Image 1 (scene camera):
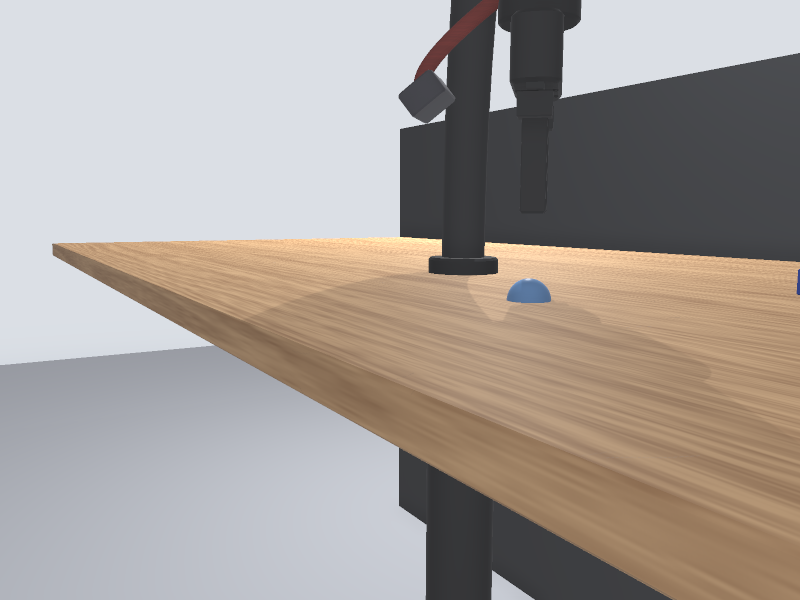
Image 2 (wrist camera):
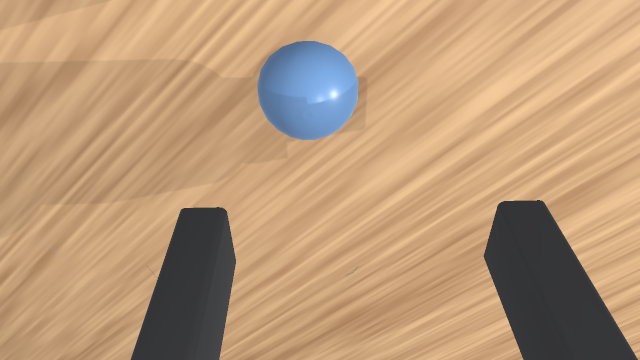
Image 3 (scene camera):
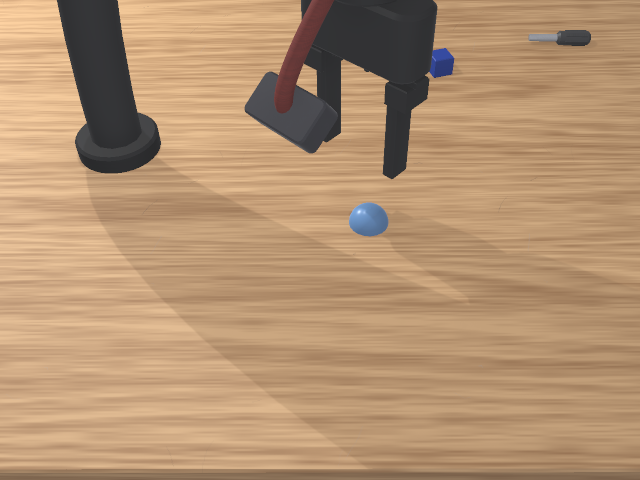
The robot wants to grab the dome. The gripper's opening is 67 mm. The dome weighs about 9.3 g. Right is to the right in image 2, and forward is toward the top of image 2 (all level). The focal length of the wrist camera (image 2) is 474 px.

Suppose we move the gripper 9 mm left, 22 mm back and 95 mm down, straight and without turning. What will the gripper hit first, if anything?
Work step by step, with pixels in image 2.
Path of the gripper's tip: [360, 230] to [322, 118]
Height above the table: 77 mm to -18 mm
After 80 mm, a finger hits the table at [414, 111].
Answer: The table

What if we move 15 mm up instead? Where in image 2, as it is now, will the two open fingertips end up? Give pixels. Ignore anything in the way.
[224, 276] and [506, 270]

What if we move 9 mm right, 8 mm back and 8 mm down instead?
[272, 232] and [507, 227]

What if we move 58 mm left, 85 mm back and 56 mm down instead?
[143, 283] and [287, 280]

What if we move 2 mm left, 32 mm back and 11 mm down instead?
[241, 280] and [449, 276]

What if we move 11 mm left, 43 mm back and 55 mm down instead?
[235, 215] and [398, 211]

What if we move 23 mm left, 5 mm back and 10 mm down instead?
[157, 220] and [391, 214]

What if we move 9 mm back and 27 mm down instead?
[247, 194] and [456, 189]

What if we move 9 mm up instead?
[227, 259] and [499, 253]
